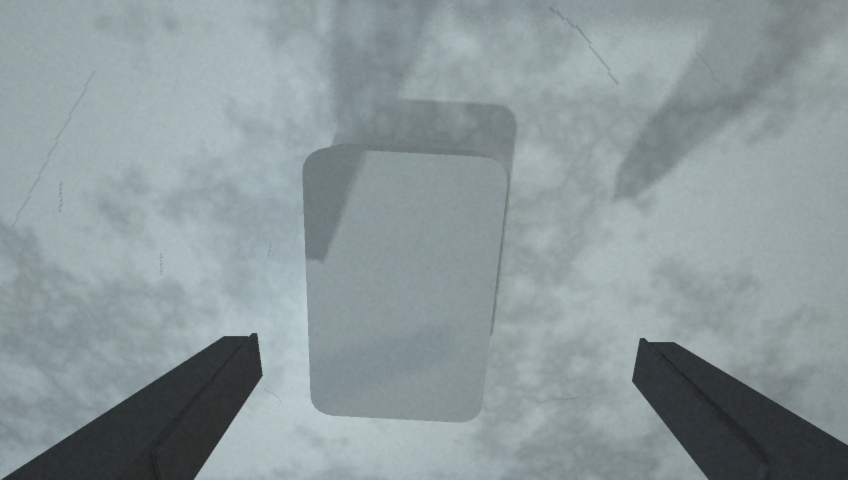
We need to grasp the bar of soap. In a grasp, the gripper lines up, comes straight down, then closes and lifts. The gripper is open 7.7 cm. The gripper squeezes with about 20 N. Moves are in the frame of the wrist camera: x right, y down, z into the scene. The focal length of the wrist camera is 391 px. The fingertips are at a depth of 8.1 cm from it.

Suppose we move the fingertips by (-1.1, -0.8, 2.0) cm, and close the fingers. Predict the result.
The fingers miss it, and close on air.

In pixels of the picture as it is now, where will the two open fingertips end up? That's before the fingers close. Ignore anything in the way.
(248, 299) and (548, 303)

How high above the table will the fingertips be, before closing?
2.9 cm
